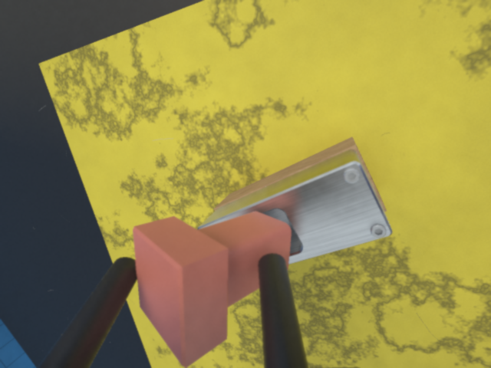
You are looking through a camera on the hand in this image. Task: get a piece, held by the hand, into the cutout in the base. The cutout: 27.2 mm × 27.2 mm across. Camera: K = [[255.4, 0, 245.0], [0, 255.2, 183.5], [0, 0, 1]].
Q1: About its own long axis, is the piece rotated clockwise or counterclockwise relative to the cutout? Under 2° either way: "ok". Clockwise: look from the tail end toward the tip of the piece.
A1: clockwise
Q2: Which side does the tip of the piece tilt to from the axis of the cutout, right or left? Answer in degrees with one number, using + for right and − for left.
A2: 28
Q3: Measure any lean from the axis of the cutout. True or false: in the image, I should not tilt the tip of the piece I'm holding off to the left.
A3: False
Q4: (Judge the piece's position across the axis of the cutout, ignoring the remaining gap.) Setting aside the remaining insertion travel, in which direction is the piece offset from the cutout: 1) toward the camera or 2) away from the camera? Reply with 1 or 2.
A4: 1
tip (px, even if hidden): (269, 240)
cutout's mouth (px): (270, 236)
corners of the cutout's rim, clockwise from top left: (239, 224), (280, 207), (304, 250), (261, 263)
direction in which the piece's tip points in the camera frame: [0.73, -0.15, 0.66]
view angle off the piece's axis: 47°
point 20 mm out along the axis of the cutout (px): (261, 257)
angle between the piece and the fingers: 48°
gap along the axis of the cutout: 8 mm
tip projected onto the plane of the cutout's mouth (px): (273, 233)
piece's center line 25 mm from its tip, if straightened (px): (256, 270)
